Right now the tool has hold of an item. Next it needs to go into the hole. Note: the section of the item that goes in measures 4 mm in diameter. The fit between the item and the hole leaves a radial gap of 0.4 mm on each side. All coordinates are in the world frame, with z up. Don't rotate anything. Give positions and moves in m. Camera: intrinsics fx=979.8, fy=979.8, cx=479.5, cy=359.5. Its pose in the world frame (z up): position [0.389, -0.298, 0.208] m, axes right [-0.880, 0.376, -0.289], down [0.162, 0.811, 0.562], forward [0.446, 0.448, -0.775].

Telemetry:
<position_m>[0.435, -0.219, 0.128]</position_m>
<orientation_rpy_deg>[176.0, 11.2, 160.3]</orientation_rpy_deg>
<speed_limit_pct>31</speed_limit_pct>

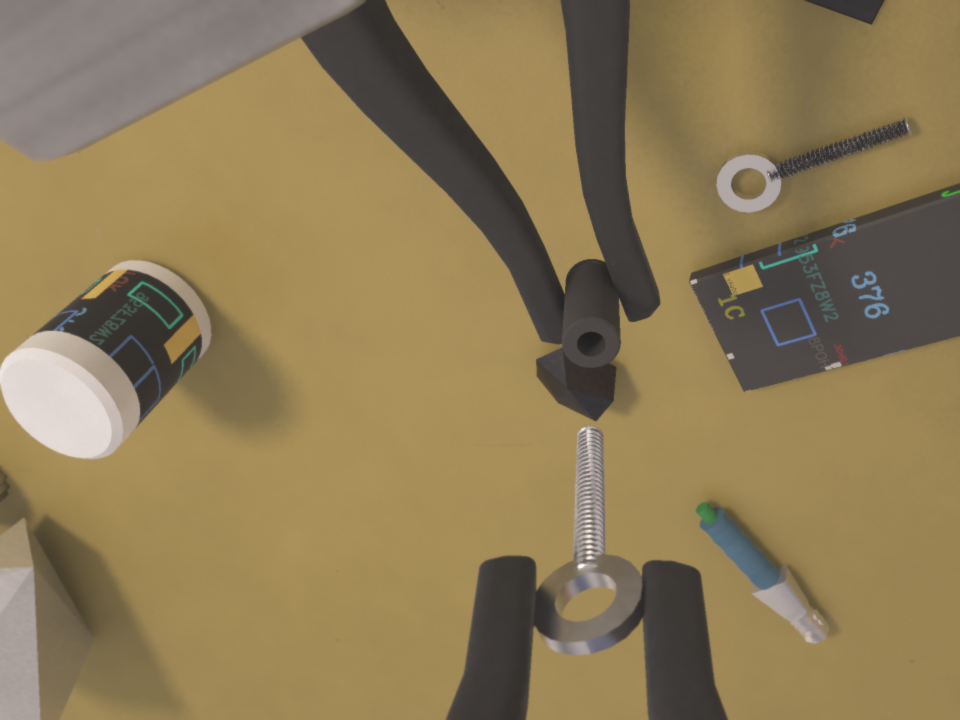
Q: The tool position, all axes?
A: [0.435, -0.219, 0.128]

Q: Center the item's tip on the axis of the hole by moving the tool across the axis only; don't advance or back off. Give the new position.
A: [0.435, -0.219, 0.128]
